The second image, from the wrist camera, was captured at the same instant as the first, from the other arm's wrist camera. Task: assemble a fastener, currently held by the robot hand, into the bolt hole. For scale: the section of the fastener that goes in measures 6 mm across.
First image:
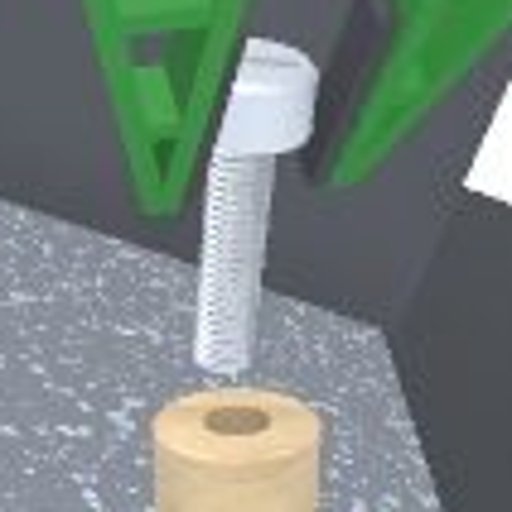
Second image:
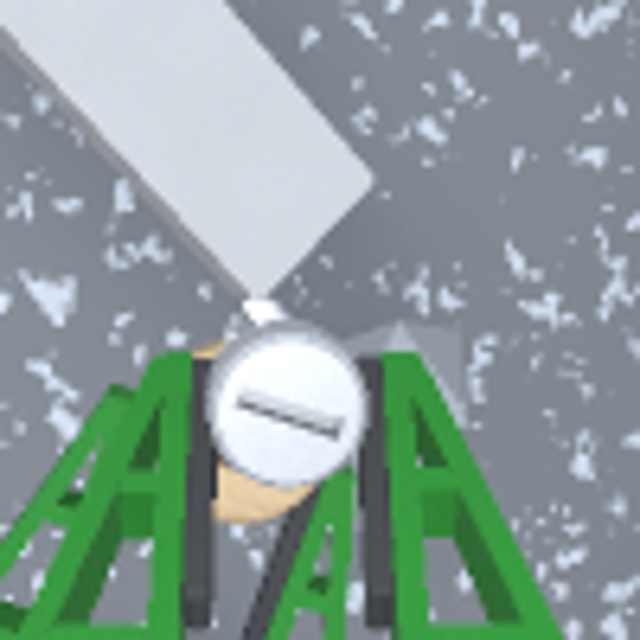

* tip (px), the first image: (221, 358)
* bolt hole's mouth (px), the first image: (236, 420)
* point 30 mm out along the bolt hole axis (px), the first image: (236, 89)
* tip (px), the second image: (260, 330)
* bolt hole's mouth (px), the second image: (240, 434)
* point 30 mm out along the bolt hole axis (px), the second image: (250, 466)
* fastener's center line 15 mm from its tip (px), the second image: (273, 368)
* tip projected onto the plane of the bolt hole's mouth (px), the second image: (259, 329)
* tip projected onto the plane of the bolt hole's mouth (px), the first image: (221, 381)

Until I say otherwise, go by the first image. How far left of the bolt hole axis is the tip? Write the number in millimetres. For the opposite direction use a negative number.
1.4

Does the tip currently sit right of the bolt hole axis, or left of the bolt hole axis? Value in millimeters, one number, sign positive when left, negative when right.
1.4

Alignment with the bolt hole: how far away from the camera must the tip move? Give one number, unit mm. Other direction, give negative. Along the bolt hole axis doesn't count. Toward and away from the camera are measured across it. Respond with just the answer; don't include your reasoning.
-9.2

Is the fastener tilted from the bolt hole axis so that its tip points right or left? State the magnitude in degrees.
5.4° left

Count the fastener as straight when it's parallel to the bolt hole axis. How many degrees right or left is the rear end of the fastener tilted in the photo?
5.4° right.

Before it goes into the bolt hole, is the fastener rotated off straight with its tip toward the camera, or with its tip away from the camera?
It's rotated with its tip away from the camera.

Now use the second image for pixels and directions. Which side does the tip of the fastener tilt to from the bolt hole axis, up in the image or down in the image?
up

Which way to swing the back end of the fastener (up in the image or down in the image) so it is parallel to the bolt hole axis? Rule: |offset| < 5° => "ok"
up
